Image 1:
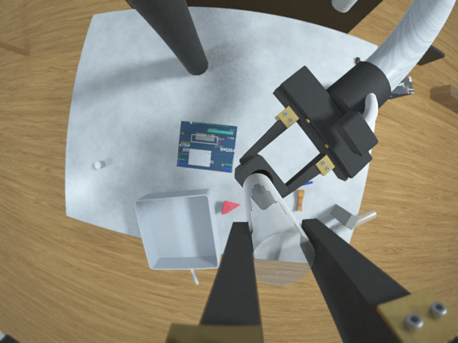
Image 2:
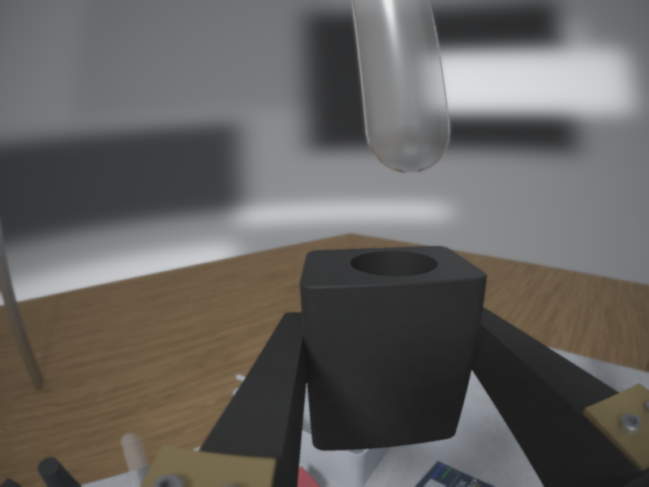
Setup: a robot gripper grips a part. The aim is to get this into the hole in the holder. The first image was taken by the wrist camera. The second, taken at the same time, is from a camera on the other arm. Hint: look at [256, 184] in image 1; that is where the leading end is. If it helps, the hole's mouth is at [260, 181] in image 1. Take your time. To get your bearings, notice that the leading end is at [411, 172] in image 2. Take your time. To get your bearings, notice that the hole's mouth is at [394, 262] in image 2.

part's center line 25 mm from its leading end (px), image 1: [259, 192]
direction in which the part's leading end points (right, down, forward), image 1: [0.03, -0.18, 0.98]
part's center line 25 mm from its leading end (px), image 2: [403, 89]
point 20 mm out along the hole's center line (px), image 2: [394, 191]
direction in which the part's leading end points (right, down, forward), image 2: [0.08, 0.98, 0.18]
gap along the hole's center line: 25.3 mm
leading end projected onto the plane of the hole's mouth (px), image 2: [410, 257]
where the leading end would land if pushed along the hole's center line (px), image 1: [254, 180]
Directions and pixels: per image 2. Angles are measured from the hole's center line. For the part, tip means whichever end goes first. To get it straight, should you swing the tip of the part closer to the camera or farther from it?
farther
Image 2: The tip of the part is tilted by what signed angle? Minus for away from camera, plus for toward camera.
+2°
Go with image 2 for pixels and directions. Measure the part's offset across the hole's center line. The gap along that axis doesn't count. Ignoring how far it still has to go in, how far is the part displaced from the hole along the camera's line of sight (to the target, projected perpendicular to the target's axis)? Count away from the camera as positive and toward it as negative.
+5.4 mm
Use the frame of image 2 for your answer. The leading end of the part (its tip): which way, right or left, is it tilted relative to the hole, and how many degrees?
Right, 3°
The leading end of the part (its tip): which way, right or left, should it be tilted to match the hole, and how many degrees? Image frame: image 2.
Left, 3°
